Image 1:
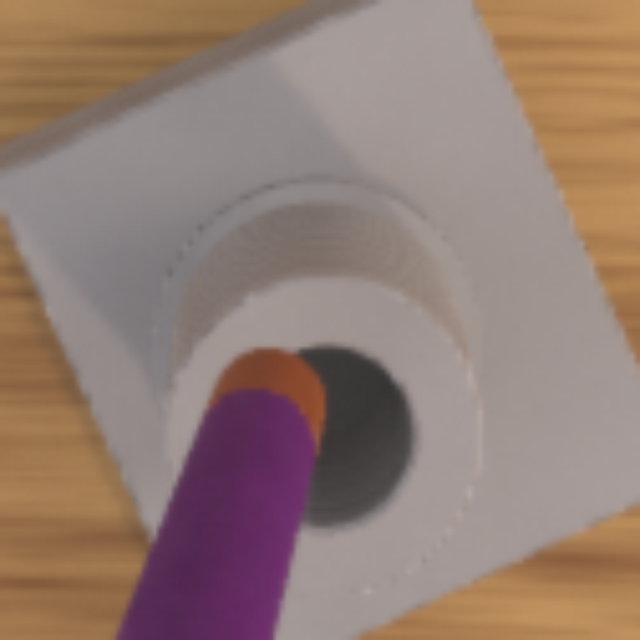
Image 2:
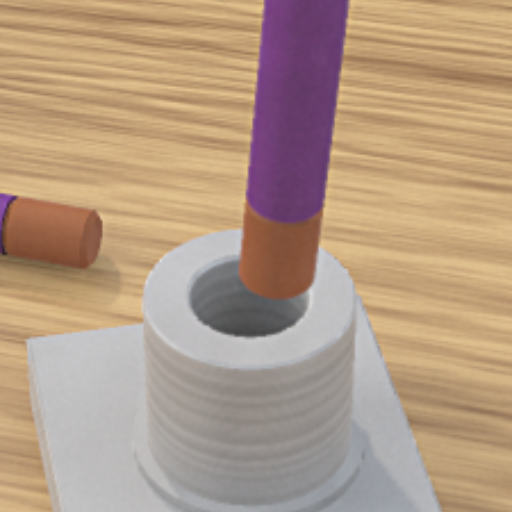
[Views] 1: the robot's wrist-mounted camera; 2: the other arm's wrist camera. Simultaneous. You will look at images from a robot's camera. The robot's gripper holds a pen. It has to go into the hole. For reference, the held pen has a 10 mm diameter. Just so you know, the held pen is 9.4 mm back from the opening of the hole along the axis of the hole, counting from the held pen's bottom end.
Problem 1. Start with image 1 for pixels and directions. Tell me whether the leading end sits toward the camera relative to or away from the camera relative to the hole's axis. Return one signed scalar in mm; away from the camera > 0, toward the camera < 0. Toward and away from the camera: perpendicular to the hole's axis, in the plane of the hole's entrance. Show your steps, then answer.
Image 1: leading end at (269, 403), hole at (323, 438)
Image 2: leading end at (276, 277), hole at (249, 294)
Let g be the gap along the axis, d the offset away from image 1's camera, and s the offset to the right in image 1
s ≈ -4.8 mm
In image 1 it looks -3.2 mm out along the axis: 0.32 g + 0.95 d + 0.03 s = -3.2
In image 2 it looks 2.3 mm out along the axis: 0.75 g + 0.65 d + 0.12 s = 2.3
Solving: g = 9.4 mm, d = -6.4 mm
=> -6.4
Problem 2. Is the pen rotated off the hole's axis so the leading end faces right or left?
right
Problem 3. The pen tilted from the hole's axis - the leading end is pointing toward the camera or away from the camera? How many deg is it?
away, 4°
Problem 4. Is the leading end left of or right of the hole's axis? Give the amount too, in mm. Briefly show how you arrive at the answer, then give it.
Leading end at (269, 403), hole at (323, 438)
Gap along the axis ≈ 9.4 mm
Pushed straight in, it lands at (268, 369)
Its miss has a component of 52.4 px left
Scale that way ≈ 11.03 px/mm
Offset = 52.4 / 11.03 = 4.8 mm
=> left, 4.8 mm
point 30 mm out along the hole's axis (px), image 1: (331, 566)
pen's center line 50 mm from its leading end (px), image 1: (211, 590)
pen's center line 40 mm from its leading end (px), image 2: (301, 44)
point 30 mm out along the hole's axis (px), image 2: (250, 118)
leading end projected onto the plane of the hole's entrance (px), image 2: (275, 330)
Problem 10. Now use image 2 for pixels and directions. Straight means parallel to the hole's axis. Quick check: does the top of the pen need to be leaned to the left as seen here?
Yes.
